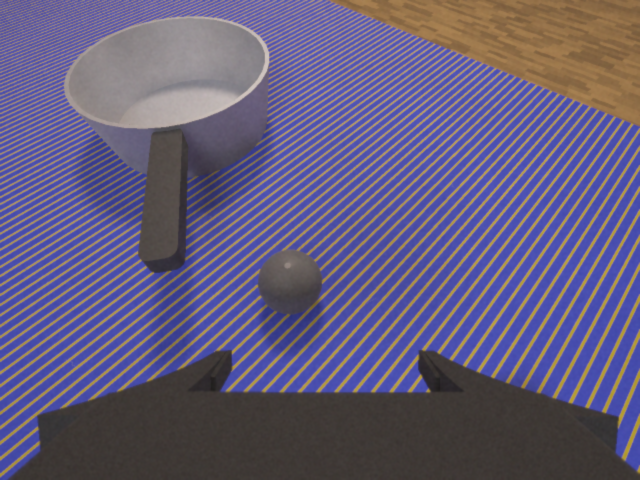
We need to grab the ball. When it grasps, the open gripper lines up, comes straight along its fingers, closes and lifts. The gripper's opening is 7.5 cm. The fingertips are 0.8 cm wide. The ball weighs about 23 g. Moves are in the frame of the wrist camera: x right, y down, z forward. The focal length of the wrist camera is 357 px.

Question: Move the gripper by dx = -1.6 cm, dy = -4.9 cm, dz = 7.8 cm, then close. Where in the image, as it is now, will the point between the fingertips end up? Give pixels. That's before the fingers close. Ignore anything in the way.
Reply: [297, 238]

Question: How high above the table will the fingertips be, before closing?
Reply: 4.4 cm

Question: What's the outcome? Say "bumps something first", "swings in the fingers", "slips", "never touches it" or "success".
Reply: never touches it

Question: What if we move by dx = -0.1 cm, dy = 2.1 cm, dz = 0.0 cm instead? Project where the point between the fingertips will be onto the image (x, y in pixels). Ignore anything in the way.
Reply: [322, 410]

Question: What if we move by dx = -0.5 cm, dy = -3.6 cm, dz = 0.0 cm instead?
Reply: [312, 271]

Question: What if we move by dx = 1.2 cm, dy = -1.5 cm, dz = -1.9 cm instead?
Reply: [358, 336]

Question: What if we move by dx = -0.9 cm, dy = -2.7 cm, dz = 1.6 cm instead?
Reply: [303, 288]

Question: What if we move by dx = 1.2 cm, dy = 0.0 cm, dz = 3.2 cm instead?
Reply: [348, 337]

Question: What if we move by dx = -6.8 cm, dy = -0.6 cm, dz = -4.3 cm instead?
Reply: [86, 390]
